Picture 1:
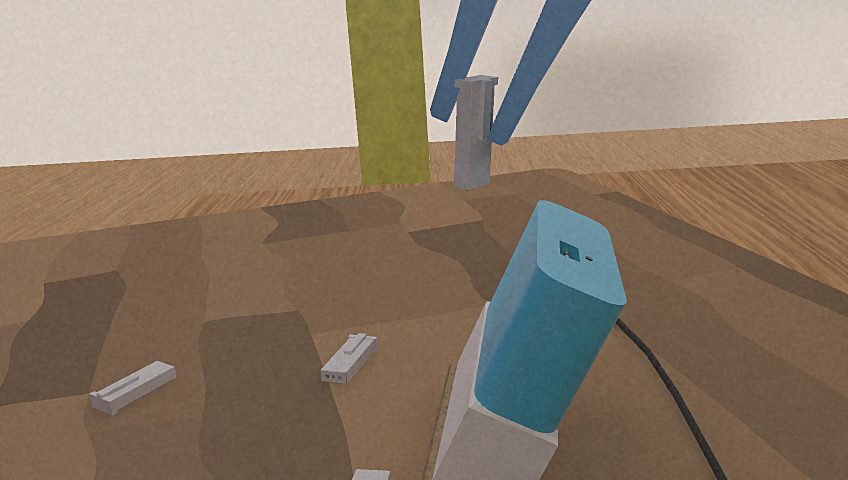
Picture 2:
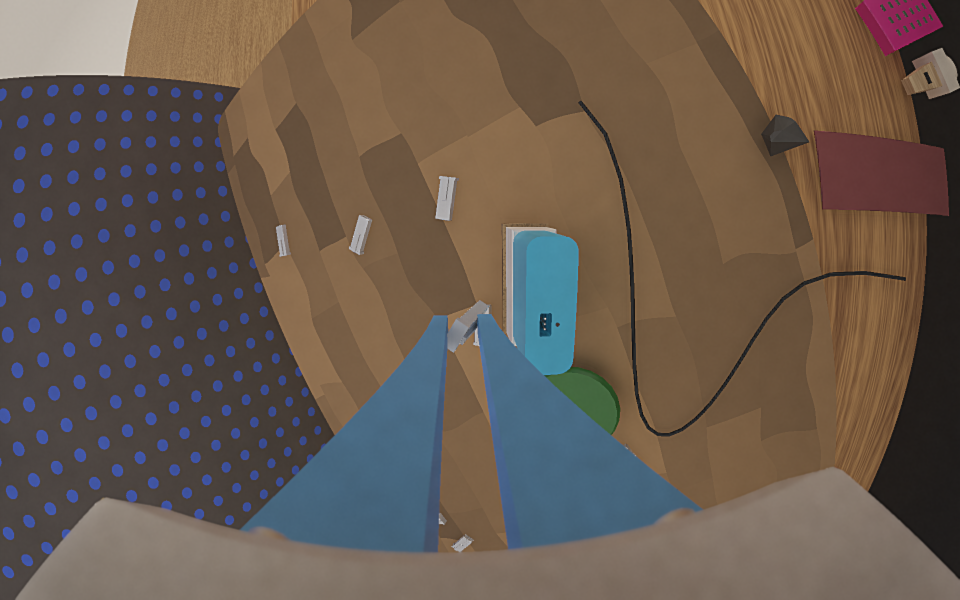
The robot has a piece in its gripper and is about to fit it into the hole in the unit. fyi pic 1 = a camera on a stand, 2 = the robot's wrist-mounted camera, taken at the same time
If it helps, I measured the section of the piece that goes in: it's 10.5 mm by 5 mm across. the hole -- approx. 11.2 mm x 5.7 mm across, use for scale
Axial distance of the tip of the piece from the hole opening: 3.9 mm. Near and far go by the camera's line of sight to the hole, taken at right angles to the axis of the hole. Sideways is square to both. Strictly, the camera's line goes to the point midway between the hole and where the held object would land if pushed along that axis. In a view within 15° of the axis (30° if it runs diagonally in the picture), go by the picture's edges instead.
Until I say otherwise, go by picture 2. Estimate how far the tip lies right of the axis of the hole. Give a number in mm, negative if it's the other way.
-24.4
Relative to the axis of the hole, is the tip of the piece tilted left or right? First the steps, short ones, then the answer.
Tip at [478, 312]
20 mm back along its center line: [463, 327]
If it were straight, that would be at [481, 327]
The difference has a component of 16.7 px left
At about 2.62 px/mm, that's 16.7 / 2.62 = 6.4 mm
Its tail end leans asin(6.4 / 20) = 19° that way, so its tip points right
Final answer: right
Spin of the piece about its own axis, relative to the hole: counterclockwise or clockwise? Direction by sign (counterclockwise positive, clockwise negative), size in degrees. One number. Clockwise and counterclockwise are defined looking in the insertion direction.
-32
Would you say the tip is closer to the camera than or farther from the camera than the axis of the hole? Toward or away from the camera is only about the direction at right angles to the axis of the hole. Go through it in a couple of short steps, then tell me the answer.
Picture 2: tip at [478, 312], hole at [545, 325]
Picture 1: tip at [471, 185], hole at [569, 250]
Let g be the gap along the axis, d the offset away from picture 2's camera, and s the offset to the right in picture 2
s ≈ -24.4 mm
In picture 2 it looks -21.1 mm out along the axis: 0.39 g + 0.91 d + 0.17 s = -21.1
In picture 1 it looks 4.5 mm out along the axis: 0.96 g - 0.24 d + 0.17 s = 4.5
Solving: g = 3.9 mm, d = -20.3 mm
Final answer: closer
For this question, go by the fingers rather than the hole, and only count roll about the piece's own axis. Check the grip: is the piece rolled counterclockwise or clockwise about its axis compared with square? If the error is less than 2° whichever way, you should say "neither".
clockwise
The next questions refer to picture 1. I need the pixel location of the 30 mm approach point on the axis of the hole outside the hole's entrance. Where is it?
[620, 149]
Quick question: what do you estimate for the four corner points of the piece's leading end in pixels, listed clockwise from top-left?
[453, 187], [475, 179], [490, 183], [467, 190]
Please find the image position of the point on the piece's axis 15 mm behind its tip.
[474, 131]
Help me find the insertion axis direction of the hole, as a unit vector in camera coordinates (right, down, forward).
[-0.36, 0.86, 0.36]
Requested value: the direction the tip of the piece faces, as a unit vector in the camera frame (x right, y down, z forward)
[-0.02, 0.94, 0.35]
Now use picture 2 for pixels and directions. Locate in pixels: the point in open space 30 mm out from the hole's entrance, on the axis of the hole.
[563, 349]
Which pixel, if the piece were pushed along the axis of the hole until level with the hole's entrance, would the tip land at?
[478, 310]
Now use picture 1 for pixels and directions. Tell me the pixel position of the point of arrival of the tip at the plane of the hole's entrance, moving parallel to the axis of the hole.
[466, 197]
